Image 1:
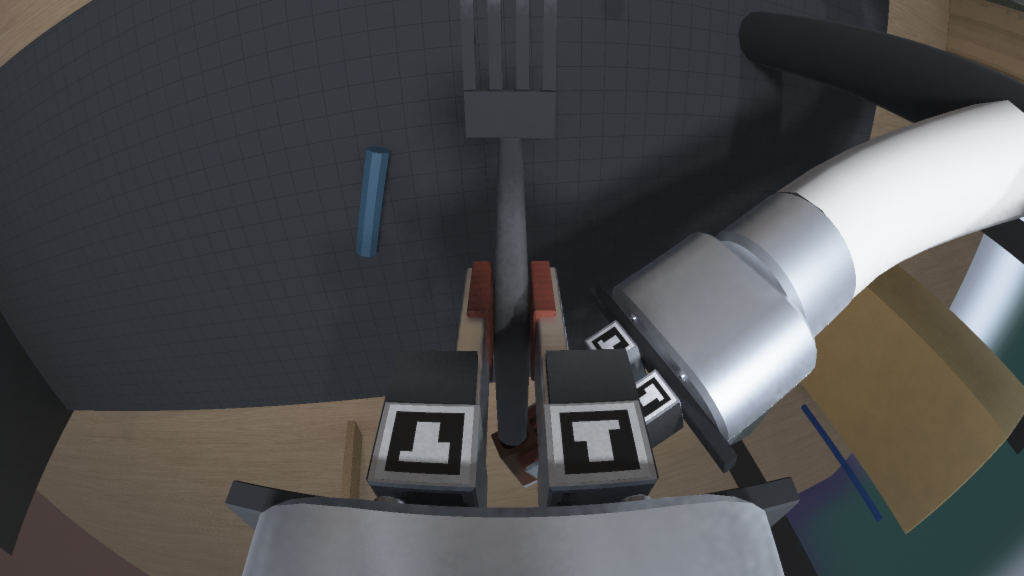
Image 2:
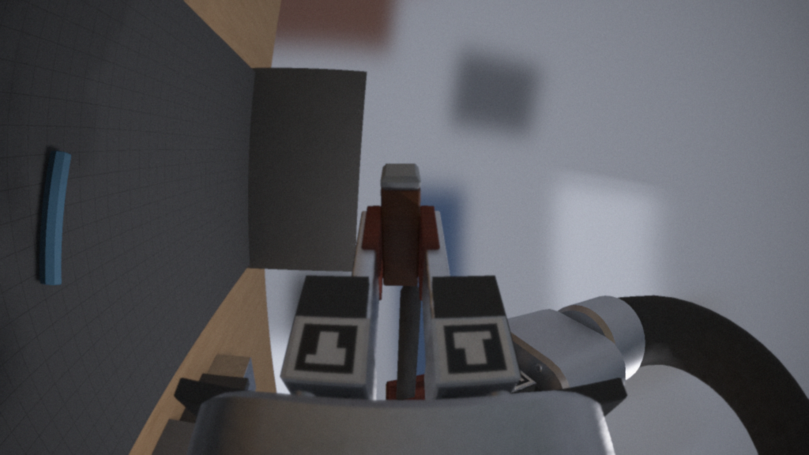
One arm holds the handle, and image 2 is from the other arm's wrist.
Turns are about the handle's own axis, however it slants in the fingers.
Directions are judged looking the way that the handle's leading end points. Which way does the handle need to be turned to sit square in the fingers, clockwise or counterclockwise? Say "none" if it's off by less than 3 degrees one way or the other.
counterclockwise

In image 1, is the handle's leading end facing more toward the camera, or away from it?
away

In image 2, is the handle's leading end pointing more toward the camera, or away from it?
toward
